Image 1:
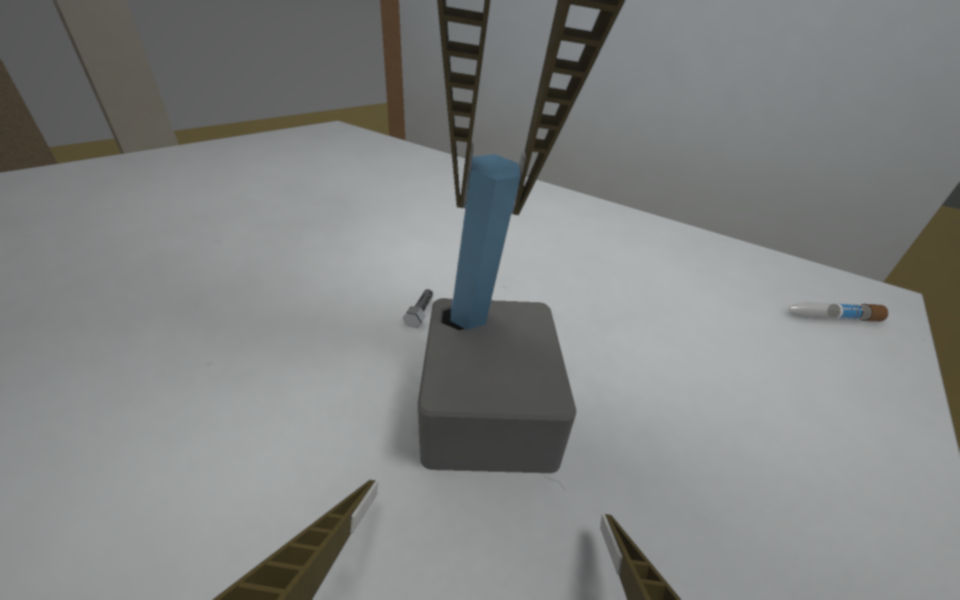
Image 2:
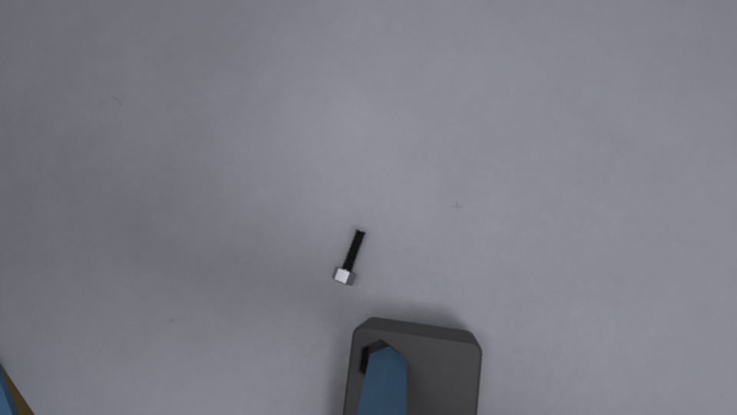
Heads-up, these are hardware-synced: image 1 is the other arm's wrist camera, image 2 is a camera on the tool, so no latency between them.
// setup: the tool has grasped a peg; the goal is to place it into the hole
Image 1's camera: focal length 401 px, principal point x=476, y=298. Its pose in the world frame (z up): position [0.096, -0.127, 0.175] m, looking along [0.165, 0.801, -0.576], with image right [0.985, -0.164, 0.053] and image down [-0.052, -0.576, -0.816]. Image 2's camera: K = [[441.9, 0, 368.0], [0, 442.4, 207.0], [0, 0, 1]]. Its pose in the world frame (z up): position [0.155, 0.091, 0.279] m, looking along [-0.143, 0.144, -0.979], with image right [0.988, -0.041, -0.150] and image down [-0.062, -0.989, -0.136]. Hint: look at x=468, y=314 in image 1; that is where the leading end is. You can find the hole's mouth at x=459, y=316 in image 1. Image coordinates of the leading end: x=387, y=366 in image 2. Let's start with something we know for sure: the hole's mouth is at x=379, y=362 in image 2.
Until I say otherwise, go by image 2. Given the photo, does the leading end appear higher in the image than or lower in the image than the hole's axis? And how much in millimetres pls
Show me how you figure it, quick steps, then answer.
Leading end at x=387, y=366, hole at x=379, y=362
Gap along the axis ≈ 1.9 mm
Pushed straight in, it lands at x=387, y=366
Its miss has a component of 3.0 px down in the image
Scale that way ≈ 1.99 px/mm
Offset = 3.0 / 1.99 = 1.5 mm
So: Lower, 1.5 mm
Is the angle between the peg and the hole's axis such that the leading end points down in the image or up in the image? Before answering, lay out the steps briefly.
Leading end at x=387, y=366
30 mm back along its center line: x=384, y=392
If it were straight, that would be at x=379, y=381
The difference has a component of 11.8 px down in the image
At about 2.33 px/mm, that's 11.8 / 2.33 = 5.1 mm
Its back end leans asin(5.1 / 30) = 10° that way, so its leading end points up in the image
So: Up
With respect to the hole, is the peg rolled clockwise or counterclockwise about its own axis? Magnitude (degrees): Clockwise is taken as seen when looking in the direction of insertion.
0 degrees
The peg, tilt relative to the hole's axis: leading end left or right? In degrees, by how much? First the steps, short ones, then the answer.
Leading end at x=387, y=366
30 mm back along its center line: x=384, y=392
If it were straight, that would be at x=379, y=381
The difference has a component of 4.3 px right
At about 2.21 px/mm, that's 4.3 / 2.21 = 1.9 mm
Its back end leans asin(1.9 / 30) = 4° that way, so its leading end points left
So: Left, 4 degrees
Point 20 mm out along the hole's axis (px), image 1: x=461, y=285
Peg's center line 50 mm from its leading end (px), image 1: x=482, y=240
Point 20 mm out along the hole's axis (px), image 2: x=373, y=371
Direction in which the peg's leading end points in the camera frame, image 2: [0.08, -0.03, 1.00]
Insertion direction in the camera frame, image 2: [0.15, 0.14, 0.98]
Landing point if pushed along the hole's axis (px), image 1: x=468, y=317
